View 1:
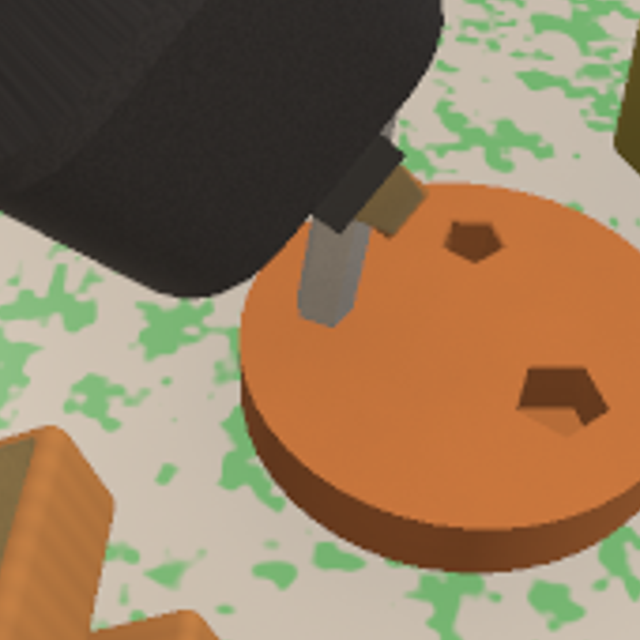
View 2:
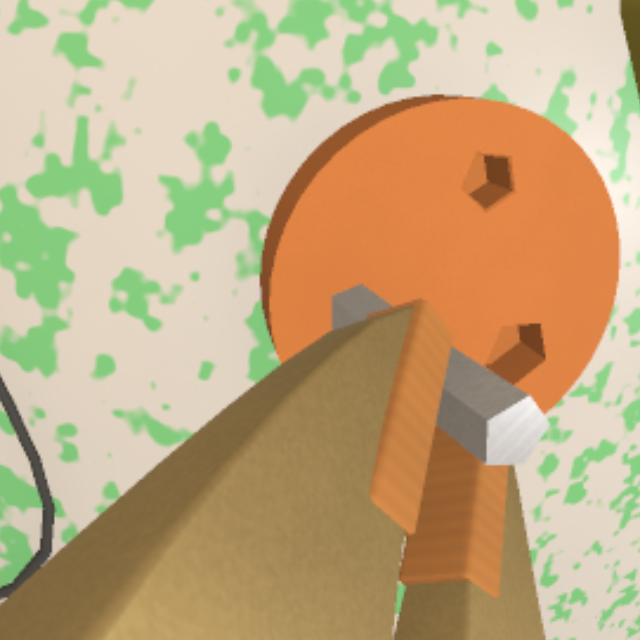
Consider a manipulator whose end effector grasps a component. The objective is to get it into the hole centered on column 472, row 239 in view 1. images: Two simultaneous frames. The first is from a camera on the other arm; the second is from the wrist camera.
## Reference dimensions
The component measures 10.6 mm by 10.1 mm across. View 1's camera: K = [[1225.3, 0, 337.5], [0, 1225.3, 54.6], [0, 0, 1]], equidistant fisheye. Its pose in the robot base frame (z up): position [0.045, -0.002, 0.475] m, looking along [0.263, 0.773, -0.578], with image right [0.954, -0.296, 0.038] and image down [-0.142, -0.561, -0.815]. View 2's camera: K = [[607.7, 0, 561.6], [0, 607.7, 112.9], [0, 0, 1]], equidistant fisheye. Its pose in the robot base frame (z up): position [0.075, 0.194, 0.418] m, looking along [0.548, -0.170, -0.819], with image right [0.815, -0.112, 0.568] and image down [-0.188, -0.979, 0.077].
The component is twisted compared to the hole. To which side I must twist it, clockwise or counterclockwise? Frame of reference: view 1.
Clockwise

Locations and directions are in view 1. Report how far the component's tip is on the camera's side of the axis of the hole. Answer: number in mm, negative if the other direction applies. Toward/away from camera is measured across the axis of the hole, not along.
29.3

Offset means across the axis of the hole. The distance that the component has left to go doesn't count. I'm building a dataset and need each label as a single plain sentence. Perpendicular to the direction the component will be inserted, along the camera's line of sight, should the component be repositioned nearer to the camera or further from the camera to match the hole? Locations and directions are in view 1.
It should be repositioned further from the camera.

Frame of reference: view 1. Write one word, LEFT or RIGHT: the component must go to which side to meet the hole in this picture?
RIGHT

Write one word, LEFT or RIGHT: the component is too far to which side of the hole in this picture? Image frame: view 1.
LEFT

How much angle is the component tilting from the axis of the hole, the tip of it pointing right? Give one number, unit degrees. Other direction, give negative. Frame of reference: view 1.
-6

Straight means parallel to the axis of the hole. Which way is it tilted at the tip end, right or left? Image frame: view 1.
left

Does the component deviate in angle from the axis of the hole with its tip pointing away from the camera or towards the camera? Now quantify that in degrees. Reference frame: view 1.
towards, 3 degrees
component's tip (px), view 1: (322, 306)
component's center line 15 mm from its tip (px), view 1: (335, 246)
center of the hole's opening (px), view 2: (490, 180)
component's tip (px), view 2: (353, 310)
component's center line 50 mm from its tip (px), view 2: (510, 430)
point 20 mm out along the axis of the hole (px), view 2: (540, 198)
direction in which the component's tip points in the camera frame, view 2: [-0.66, -0.05, 0.75]
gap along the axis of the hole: 6.9 mm
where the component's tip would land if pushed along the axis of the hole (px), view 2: (343, 298)
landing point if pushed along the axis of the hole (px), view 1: (321, 331)
